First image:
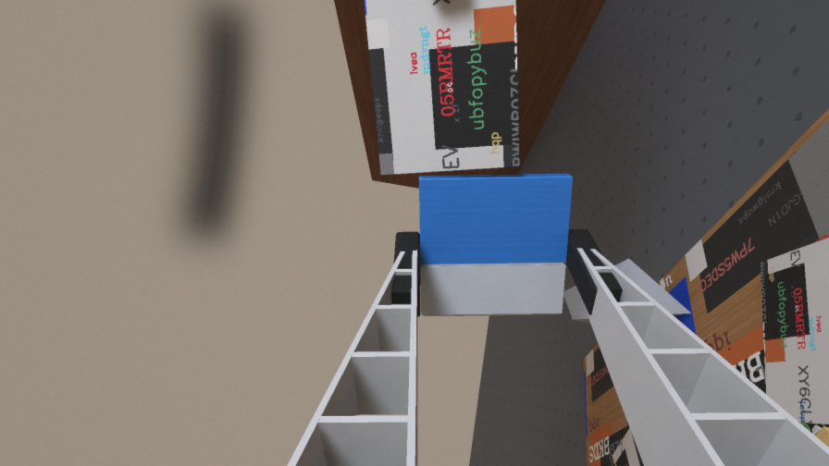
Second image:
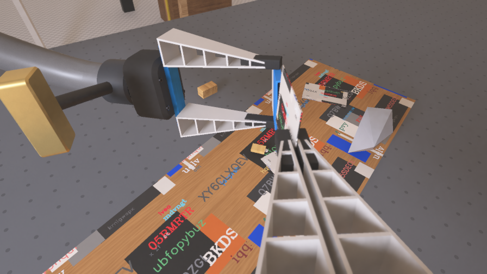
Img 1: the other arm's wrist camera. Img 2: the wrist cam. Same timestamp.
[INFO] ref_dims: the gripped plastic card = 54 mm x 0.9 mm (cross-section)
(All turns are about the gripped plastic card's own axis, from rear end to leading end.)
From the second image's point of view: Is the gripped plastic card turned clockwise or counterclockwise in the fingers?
clockwise

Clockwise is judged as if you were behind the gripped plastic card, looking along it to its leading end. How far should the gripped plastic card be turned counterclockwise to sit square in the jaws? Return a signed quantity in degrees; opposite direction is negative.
+6
